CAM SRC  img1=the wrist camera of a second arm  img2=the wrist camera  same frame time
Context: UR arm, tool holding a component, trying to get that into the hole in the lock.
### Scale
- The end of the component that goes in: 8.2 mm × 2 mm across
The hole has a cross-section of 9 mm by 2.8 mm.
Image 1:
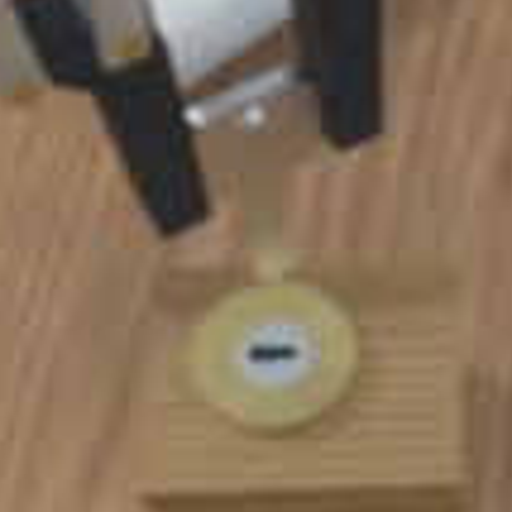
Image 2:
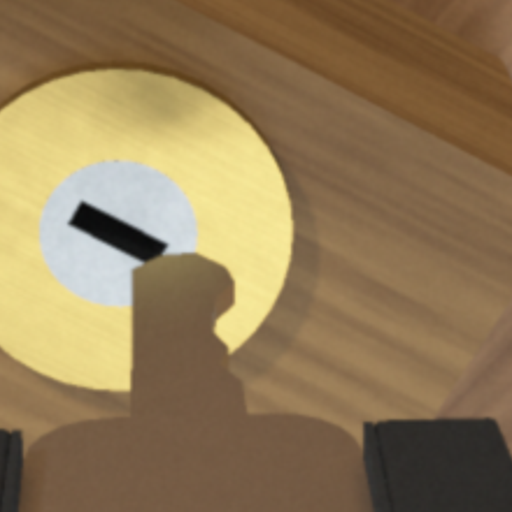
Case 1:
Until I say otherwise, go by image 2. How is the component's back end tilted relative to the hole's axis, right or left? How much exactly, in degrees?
right, 0.7°
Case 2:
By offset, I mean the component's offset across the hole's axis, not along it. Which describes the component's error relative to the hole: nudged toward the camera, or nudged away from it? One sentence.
It's nudged toward the camera.
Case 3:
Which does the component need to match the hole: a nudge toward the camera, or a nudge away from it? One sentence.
It needs a nudge away from the camera.
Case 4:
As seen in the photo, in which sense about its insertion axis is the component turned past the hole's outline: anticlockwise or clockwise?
anticlockwise
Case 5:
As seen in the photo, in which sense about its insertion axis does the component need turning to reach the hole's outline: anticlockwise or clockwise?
clockwise
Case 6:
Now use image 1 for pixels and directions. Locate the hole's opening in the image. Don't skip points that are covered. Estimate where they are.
(273, 353)
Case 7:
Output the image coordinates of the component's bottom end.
(278, 272)
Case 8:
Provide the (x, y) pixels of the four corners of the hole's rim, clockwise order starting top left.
(249, 348), (297, 346), (297, 359), (249, 360)
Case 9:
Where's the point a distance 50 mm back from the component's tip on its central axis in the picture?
(246, 101)
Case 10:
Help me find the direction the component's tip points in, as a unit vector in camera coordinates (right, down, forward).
[-0.05, 0.46, 0.89]
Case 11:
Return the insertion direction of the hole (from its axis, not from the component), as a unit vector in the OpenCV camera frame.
[-0.04, 0.46, 0.89]
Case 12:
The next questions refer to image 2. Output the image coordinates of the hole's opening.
(118, 234)
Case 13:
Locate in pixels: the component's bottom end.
(182, 264)
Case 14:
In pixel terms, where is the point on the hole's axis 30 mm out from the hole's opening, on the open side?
(110, 381)
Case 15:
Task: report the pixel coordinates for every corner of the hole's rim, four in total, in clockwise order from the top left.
(81, 199), (169, 243), (154, 268), (66, 224)
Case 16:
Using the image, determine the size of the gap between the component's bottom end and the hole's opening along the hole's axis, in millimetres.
17.9 mm
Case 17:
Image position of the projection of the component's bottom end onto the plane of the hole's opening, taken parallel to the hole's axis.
(180, 185)
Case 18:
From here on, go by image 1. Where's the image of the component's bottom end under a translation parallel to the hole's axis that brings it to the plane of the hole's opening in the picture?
(288, 322)
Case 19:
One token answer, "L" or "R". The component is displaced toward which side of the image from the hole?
R
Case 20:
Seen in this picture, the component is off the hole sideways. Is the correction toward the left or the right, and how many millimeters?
Toward the left, 4.0 mm
